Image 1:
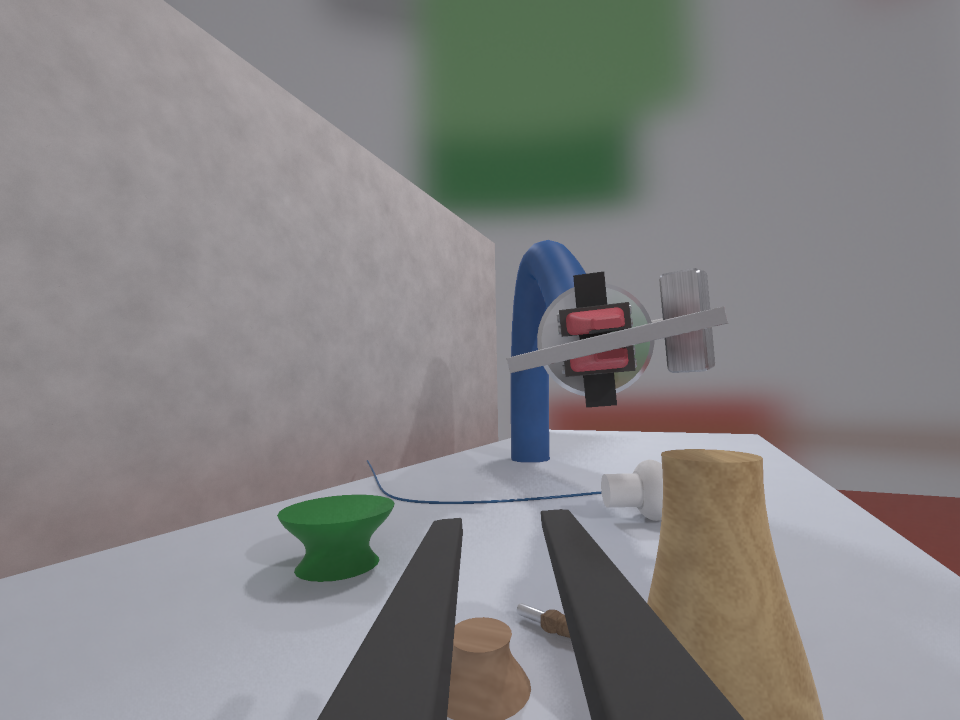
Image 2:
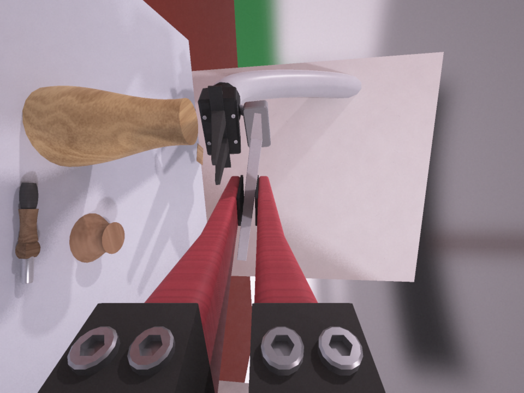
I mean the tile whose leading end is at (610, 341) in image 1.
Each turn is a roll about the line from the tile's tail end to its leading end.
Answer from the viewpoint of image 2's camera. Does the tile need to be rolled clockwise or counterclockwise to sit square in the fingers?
counterclockwise
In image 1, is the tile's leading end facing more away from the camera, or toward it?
toward
